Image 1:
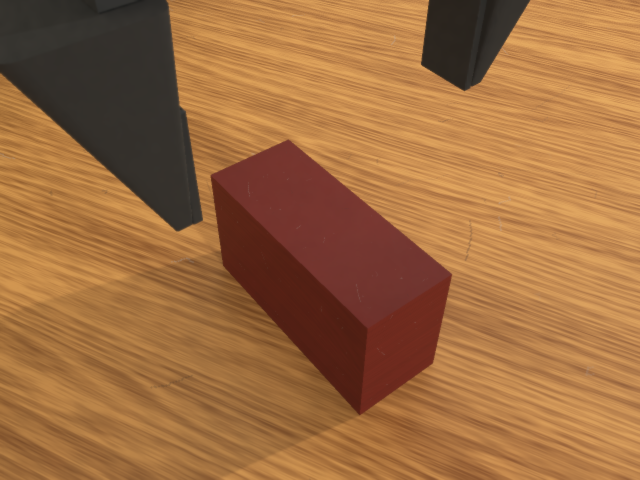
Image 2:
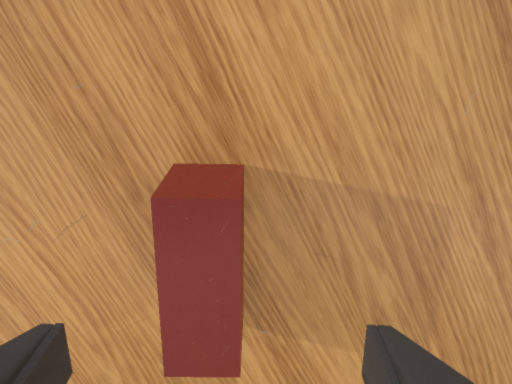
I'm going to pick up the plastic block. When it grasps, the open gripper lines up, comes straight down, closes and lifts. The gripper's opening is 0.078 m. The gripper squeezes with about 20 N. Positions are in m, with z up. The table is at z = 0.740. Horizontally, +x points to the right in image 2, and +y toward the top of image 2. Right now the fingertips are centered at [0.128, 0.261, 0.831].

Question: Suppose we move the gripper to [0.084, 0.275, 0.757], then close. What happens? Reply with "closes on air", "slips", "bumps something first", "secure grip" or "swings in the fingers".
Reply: bumps something first
